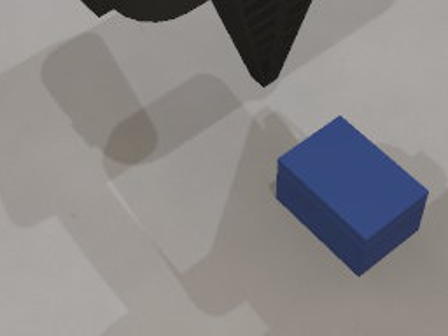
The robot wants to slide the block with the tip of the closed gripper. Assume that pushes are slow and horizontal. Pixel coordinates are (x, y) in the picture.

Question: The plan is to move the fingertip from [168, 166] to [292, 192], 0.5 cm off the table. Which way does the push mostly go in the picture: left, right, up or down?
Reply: right

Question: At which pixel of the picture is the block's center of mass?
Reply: [349, 194]

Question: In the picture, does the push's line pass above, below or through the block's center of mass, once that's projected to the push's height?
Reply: Through it

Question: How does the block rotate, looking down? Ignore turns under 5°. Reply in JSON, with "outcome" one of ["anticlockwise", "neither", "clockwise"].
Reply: {"outcome": "neither"}
